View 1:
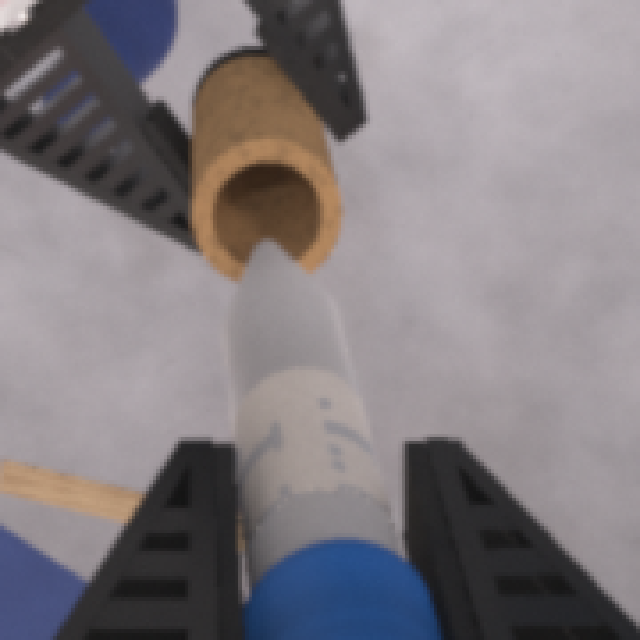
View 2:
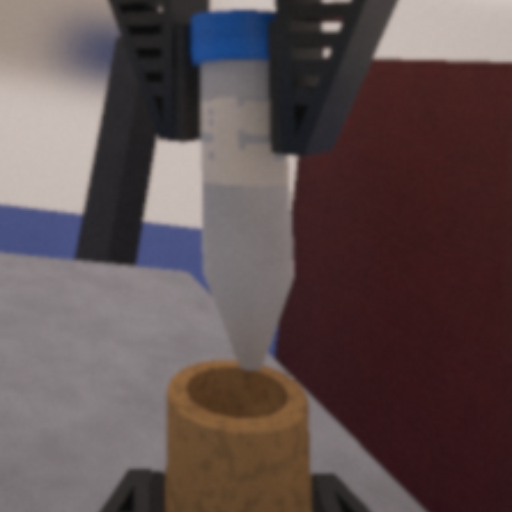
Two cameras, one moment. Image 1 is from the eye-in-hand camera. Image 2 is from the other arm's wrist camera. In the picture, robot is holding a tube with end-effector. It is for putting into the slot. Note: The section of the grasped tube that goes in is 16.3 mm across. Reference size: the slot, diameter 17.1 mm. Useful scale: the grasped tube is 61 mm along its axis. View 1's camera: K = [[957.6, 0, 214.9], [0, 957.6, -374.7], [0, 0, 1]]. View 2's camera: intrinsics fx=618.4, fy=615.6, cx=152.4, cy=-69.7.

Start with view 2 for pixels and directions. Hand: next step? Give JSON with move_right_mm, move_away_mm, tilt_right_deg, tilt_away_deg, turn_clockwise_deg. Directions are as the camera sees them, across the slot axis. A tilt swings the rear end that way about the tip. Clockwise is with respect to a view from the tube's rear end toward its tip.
{"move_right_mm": -2.4, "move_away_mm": -3.4, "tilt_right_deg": 1, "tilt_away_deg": -4, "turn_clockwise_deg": 0}
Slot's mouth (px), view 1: (267, 215)
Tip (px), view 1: (266, 253)
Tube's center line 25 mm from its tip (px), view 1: (292, 395)
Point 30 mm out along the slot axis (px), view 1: (285, 369)
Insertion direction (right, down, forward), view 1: [-0.02, -0.02, 1.00]
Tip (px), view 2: (250, 366)
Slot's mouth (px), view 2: (236, 390)
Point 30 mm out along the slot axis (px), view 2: (235, 200)
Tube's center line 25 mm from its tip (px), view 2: (246, 210)
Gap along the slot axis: 0.2 cm
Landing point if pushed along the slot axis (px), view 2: (250, 382)
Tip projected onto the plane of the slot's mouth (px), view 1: (265, 242)
